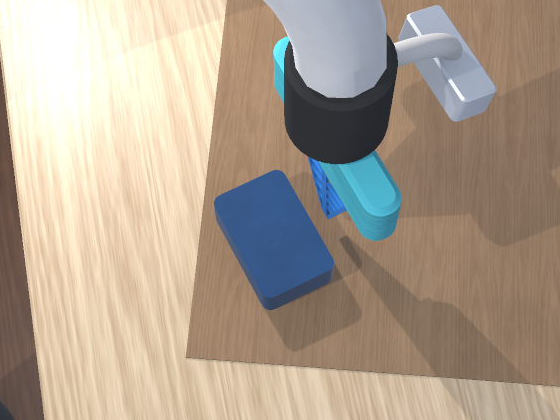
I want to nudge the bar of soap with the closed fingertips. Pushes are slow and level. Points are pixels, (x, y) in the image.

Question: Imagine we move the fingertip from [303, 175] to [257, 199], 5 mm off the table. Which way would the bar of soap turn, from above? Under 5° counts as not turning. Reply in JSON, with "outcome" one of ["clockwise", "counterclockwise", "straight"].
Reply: {"outcome": "counterclockwise"}
